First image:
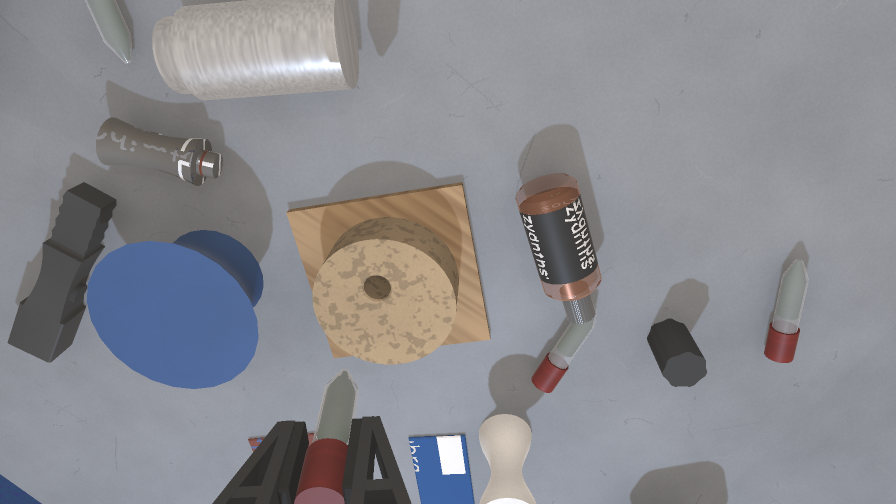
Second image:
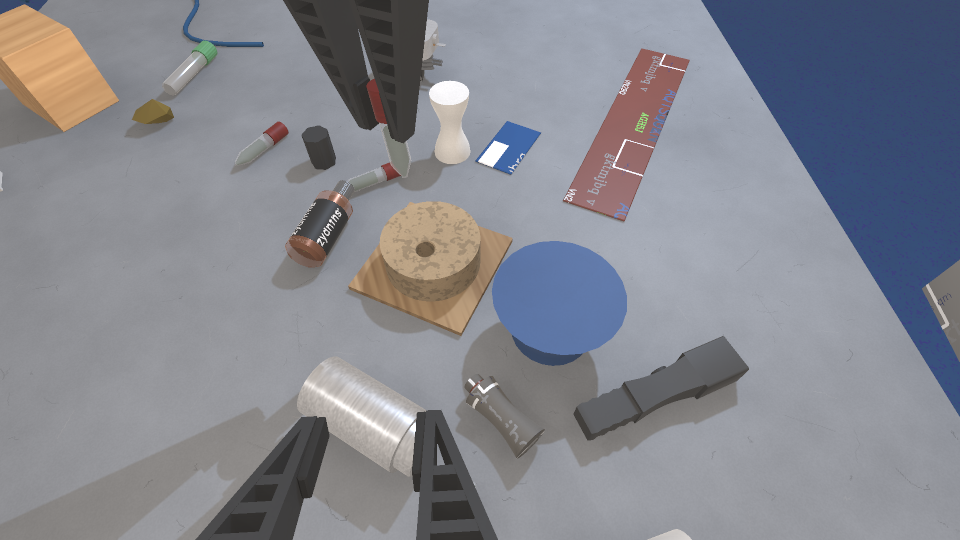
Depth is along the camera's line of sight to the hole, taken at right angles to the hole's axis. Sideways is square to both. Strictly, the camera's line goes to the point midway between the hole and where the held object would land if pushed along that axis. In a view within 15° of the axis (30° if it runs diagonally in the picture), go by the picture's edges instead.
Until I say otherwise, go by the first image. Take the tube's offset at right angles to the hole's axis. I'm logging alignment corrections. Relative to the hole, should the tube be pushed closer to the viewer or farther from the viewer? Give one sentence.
It should be pushed farther from the viewer.
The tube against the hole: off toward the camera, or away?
toward the camera
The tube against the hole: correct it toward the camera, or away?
away
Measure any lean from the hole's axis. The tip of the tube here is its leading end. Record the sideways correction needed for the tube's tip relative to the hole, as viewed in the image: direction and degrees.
Right, 6°
